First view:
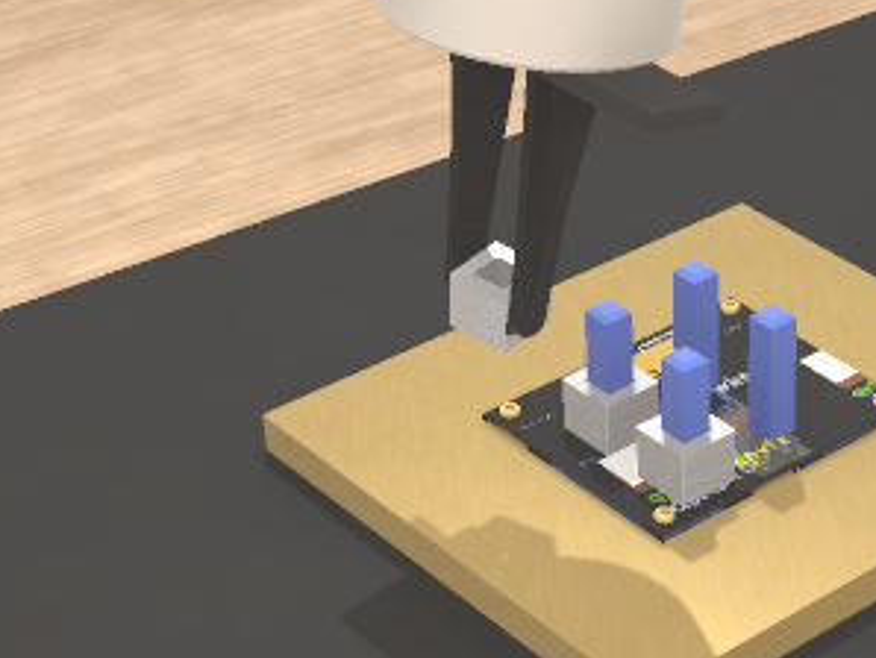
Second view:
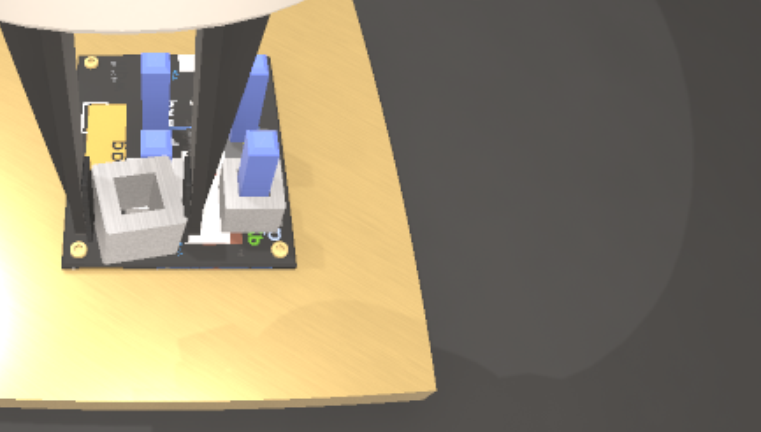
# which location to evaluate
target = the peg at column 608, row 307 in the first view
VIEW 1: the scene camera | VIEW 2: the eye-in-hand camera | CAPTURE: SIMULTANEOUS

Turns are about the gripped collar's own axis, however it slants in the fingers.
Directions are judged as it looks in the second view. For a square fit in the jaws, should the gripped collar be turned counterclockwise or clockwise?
Clockwise

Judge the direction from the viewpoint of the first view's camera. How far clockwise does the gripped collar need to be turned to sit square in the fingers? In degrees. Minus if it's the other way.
13
